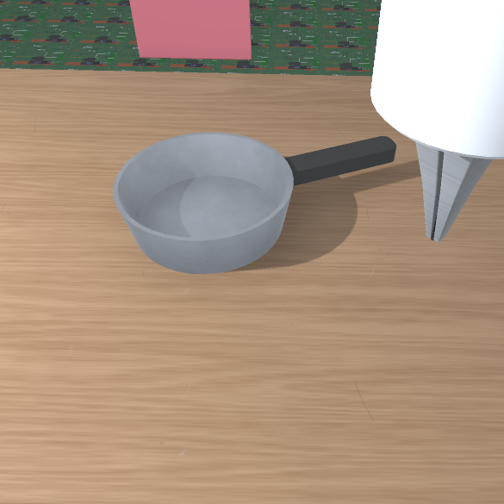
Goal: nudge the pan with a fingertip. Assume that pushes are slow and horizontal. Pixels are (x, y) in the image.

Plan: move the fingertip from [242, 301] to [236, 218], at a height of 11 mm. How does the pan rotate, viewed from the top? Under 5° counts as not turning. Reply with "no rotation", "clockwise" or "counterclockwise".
counterclockwise
